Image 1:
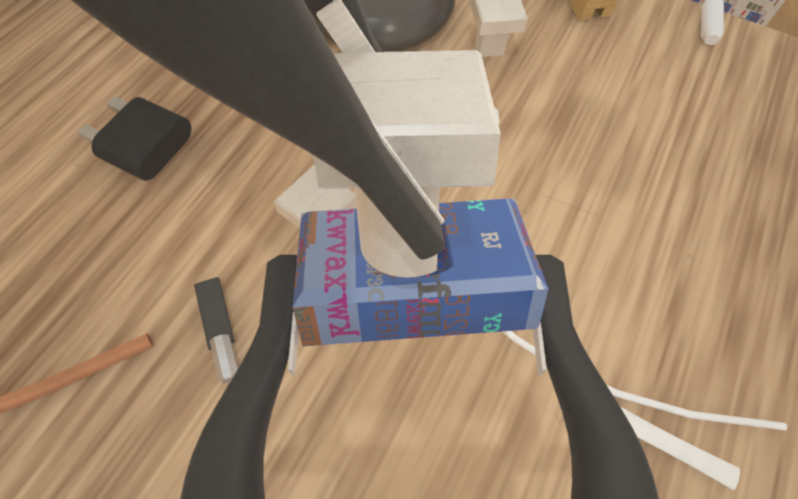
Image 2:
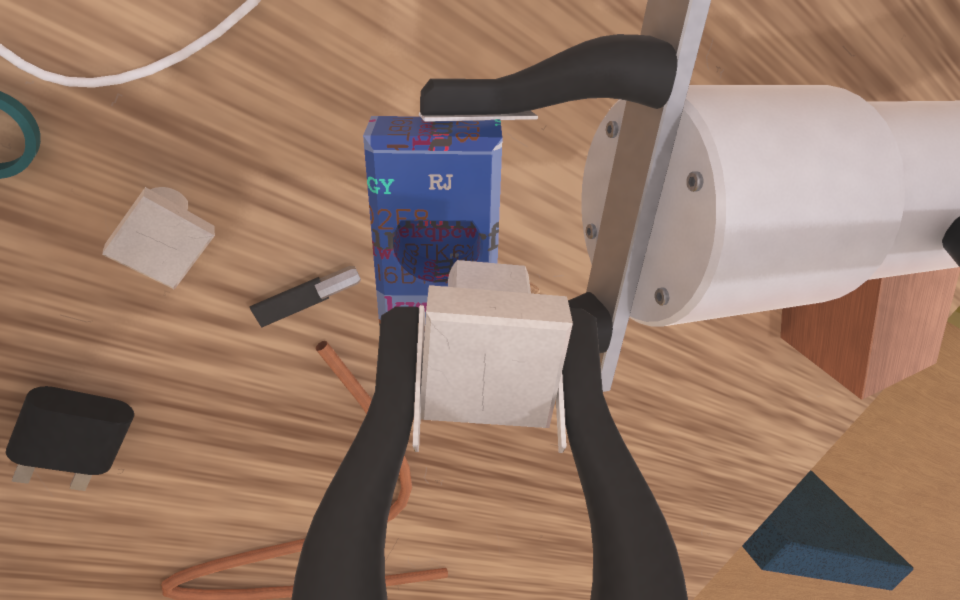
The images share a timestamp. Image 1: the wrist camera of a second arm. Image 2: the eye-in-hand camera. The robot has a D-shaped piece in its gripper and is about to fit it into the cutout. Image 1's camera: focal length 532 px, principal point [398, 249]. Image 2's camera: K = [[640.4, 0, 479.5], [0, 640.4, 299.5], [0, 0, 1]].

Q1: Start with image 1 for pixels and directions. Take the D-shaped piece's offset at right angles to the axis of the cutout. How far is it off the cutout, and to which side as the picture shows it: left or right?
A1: 2.0 mm to the left
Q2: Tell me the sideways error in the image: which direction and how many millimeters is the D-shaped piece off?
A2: Left, 2.0 mm
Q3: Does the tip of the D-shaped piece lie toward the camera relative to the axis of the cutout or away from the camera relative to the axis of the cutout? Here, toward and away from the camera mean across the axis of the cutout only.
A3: Toward
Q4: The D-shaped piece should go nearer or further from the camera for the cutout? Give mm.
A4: Further, 12.6 mm.
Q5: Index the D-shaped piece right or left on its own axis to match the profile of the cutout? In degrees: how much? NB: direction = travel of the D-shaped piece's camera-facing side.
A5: Right, 5 degrees
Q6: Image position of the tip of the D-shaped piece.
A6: [408, 242]
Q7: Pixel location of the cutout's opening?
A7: [417, 241]
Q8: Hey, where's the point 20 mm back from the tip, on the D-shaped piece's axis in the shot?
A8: [406, 156]
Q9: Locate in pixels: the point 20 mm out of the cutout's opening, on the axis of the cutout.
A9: [417, 168]
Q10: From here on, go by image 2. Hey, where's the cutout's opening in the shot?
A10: [436, 246]
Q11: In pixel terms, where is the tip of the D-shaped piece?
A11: [488, 282]
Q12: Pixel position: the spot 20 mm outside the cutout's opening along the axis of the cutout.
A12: [432, 291]
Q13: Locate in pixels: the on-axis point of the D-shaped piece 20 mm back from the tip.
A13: [490, 335]
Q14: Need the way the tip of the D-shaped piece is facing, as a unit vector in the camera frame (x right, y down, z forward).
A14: [-0.01, -0.56, 0.83]
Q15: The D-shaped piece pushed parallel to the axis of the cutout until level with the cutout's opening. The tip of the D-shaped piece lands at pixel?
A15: [487, 258]
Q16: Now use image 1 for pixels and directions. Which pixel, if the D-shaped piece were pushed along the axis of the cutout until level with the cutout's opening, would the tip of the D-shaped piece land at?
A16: [408, 282]
